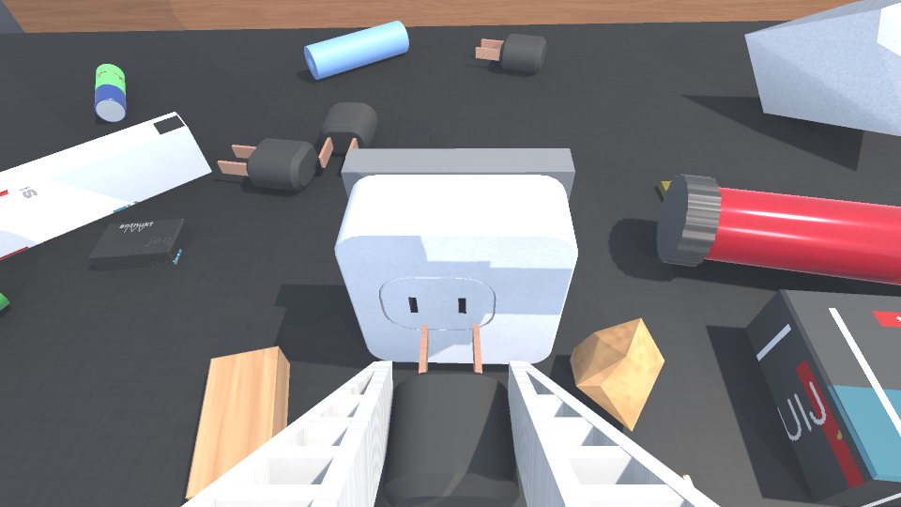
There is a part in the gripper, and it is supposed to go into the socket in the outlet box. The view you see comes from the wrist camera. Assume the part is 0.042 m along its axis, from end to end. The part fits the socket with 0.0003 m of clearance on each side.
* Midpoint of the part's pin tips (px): (450, 331)
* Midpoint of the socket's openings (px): (437, 305)
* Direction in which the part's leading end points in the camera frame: [0.00, -0.62, 0.78]
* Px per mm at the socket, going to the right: 3.9
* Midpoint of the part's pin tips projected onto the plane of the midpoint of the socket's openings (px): (451, 311)
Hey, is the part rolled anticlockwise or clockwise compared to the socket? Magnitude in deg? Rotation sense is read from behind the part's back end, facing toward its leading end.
Clockwise, 2°
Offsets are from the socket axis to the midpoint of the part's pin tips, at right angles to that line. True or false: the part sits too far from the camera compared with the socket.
True
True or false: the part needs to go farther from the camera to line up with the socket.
False
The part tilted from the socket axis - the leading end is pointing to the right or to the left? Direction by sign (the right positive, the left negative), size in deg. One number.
-2
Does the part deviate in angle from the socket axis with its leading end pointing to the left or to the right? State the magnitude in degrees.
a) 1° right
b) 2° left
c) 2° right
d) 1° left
b
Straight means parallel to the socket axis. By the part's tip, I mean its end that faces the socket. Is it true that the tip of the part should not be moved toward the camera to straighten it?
No
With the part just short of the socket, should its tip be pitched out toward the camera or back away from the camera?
Out toward the camera
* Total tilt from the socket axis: 10°
